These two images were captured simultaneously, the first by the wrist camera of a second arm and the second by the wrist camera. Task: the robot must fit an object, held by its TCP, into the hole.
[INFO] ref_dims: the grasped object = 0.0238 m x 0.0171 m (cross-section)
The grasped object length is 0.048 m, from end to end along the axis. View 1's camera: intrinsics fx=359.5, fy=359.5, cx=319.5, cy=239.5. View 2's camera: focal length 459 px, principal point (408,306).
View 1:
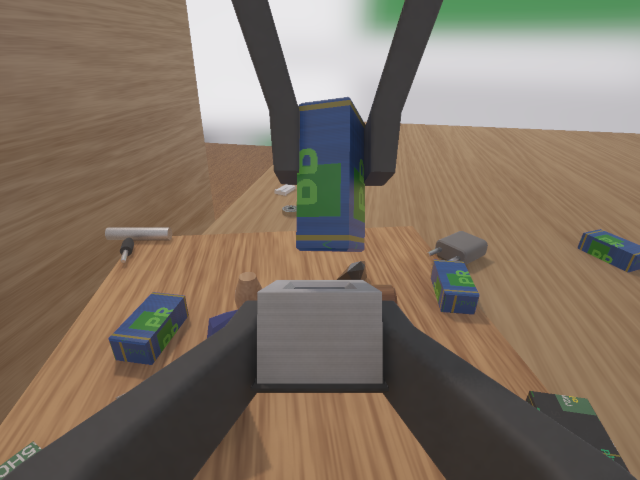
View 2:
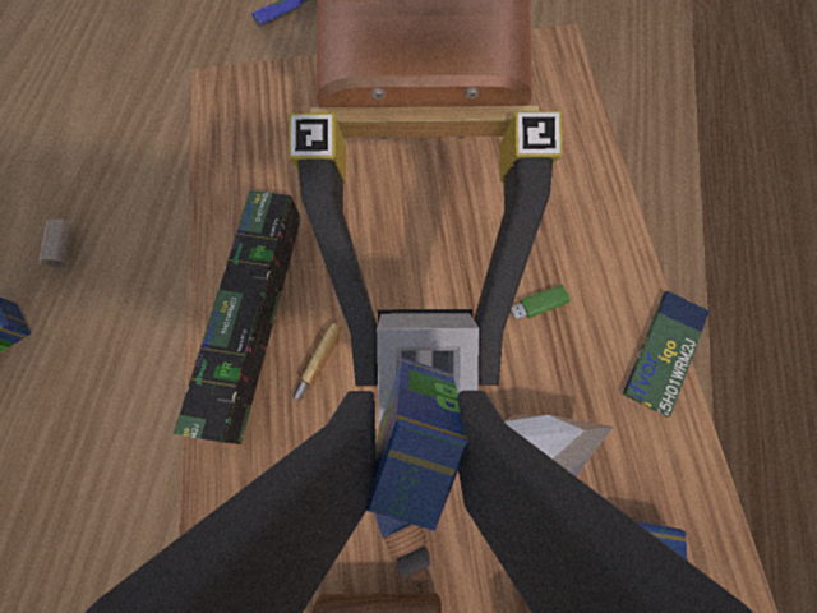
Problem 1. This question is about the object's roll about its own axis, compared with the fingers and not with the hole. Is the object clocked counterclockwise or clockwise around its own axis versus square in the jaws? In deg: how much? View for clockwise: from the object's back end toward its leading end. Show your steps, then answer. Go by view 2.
Across its leading end, its midline runs from (393,390) to (438,404)
Square in the fingers, that would run from (392,397) to (439,397)
So it's rolled about 19° clockwise
Answer: 19° clockwise
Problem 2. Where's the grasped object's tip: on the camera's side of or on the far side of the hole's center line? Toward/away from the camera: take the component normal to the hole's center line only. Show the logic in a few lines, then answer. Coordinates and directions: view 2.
View 2: leading end at (415,397), hole at (427,386)
View 1: leading end at (332,251), hole at (319,284)
Let g be the gap along the axis, d the offset away from view 2's camera, and s the offset to the right in view 2
s ≈ -4.3 mm
In view 2 it looks 3.1 mm out along the axis: 0.35 g + 0.93 d + 0.04 s = 3.1
In view 1 it looks 11.2 mm out along the axis: 1.0 g + 0.09 d - 0.01 s = 11.2
Solving: g = 11.2 mm, d = -0.7 mm
Answer: camera's side
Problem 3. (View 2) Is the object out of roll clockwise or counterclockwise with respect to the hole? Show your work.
Across its leading end, its midline runs from (393,390) to (438,404)
Matched to the hole, that would run from (392,397) to (439,397)
So it's rolled about 19° clockwise
Answer: clockwise
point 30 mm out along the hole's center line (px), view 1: (319,196)
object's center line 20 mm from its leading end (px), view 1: (333,192)
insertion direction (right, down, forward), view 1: [0.00, 1.00, -0.04]
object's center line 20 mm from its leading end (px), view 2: (415,424)
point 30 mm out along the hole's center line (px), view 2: (432,423)
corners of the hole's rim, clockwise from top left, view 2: (401,352), (454,351), (453,419), (402,420)
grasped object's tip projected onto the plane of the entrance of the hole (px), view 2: (415,385)
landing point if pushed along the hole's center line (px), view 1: (332,284)
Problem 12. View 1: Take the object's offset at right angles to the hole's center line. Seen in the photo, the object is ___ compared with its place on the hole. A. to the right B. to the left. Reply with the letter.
A
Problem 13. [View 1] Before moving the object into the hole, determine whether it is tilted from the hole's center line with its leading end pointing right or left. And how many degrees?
1° left
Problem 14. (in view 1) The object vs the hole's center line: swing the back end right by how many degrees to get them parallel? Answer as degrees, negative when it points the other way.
-1
